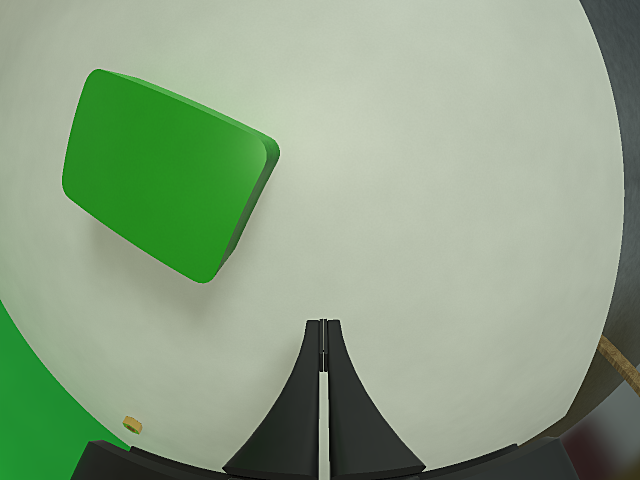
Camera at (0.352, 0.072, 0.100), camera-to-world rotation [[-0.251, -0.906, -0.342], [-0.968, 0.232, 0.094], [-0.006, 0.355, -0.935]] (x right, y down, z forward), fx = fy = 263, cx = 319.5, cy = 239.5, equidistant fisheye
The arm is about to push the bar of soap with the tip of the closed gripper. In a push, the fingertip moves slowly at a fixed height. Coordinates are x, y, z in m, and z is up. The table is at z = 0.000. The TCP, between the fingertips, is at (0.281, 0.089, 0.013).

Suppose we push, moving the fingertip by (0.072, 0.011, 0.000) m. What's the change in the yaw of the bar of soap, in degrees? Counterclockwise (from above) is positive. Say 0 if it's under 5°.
17
